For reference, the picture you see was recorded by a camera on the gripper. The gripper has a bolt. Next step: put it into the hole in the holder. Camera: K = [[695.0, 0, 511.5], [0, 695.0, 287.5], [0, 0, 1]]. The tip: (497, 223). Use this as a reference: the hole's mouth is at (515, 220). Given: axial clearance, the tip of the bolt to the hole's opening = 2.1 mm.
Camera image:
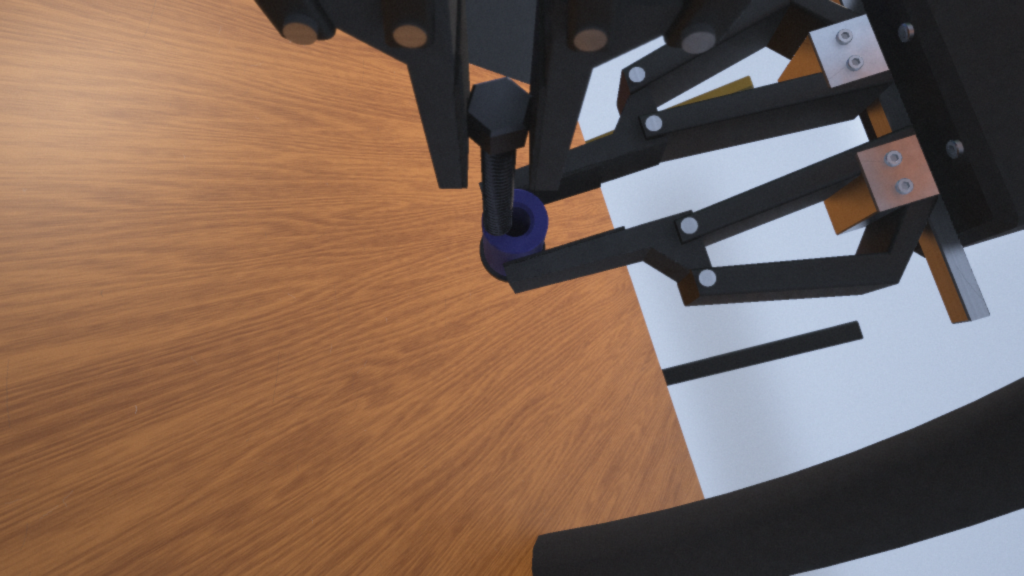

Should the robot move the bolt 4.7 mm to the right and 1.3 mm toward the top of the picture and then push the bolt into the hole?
No. Tilt the bolt's back end 10 degrees toward the bottom of the picture, pivoting on its tip. Then make that move, and guide it straight in.
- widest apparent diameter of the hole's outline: 31 px
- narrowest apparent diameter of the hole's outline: 30 px
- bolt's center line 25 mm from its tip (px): (498, 179)
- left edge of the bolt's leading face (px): (483, 223)
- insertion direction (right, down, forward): [-0.02, 0.17, 0.99]
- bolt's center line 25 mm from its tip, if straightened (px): (497, 196)
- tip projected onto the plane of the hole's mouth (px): (497, 225)
